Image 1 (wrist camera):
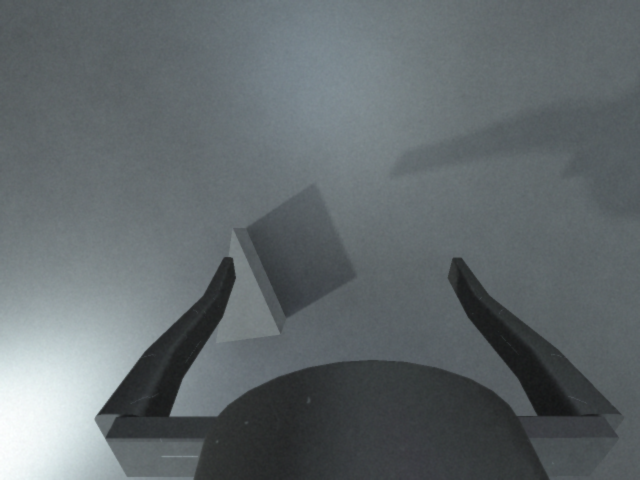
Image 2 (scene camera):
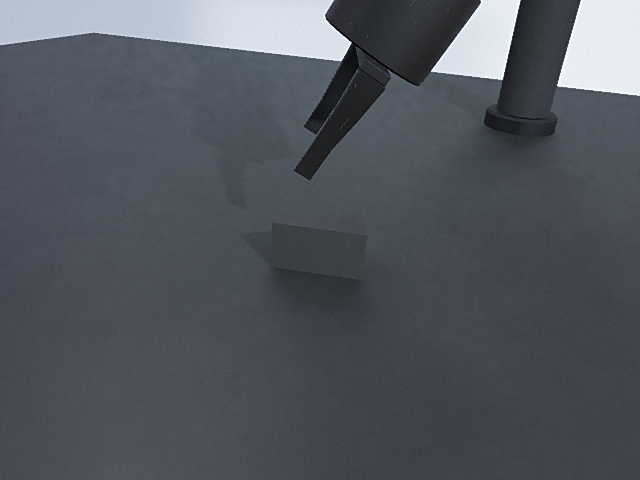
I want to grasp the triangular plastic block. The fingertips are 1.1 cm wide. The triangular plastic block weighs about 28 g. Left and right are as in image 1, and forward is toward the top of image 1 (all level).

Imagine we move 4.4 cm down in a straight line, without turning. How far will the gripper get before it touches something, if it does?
About 2.8 cm
